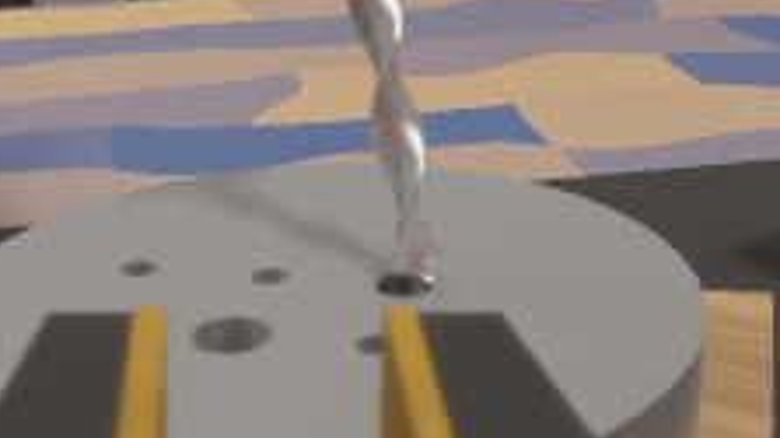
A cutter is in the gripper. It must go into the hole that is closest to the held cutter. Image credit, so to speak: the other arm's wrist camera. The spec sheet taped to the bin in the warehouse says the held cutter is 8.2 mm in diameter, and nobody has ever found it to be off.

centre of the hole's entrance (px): x=403, y=283
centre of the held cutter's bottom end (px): x=419, y=269
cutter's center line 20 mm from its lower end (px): x=398, y=136
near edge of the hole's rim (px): x=403, y=295
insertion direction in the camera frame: [0.06, 0.93, 0.35]
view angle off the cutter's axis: 87°
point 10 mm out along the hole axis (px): x=401, y=221
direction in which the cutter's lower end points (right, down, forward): [0.16, 0.99, -0.01]
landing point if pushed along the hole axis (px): x=420, y=280
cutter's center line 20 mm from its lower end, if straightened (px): x=416, y=142
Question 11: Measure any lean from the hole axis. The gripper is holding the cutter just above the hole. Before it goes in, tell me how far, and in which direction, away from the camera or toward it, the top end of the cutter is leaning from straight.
21 degrees, away from the camera
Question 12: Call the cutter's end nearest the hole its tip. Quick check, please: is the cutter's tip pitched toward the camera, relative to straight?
Yes
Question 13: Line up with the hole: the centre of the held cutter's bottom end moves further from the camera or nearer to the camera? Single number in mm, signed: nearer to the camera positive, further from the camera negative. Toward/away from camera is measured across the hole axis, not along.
1.2
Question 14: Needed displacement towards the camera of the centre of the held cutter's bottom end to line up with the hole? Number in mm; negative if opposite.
1.2
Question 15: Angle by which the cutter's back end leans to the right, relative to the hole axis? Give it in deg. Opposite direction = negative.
-8
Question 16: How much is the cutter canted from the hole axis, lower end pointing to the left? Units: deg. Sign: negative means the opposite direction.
-8
